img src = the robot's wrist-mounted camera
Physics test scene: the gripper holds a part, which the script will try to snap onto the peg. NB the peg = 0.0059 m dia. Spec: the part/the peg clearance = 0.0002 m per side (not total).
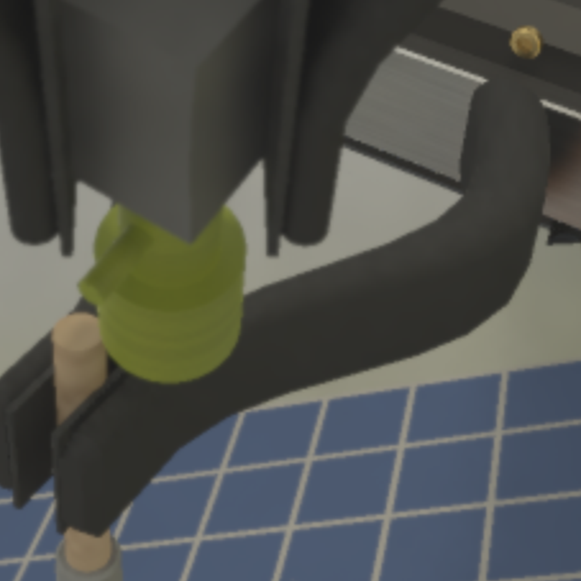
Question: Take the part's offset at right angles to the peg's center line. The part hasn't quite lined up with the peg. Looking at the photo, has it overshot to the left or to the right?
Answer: It has overshot to the right.

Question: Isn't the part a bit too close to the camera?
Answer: Yes

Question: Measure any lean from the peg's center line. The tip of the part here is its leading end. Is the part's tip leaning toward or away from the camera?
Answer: It's leaning away from the camera.

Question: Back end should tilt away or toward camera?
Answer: away
